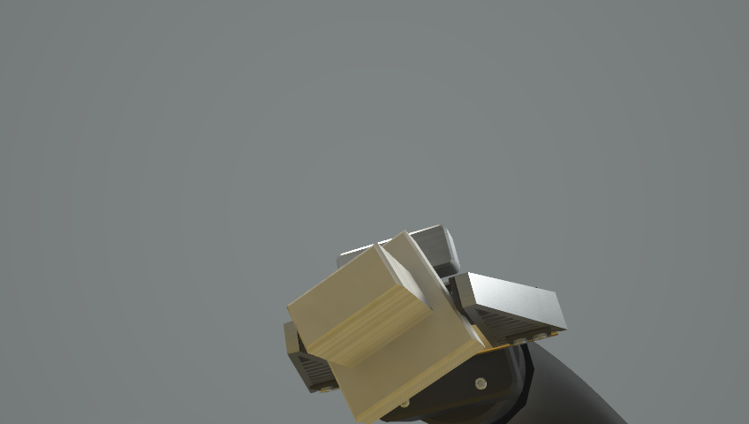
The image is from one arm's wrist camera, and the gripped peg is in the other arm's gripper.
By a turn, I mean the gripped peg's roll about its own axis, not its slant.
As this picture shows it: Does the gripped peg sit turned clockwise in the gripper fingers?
no
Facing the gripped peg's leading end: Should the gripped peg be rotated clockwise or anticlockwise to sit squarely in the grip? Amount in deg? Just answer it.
clockwise, 18.8°
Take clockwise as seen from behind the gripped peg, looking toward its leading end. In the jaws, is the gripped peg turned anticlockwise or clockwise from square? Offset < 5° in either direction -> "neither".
clockwise
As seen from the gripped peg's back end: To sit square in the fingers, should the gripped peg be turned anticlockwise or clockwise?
anticlockwise
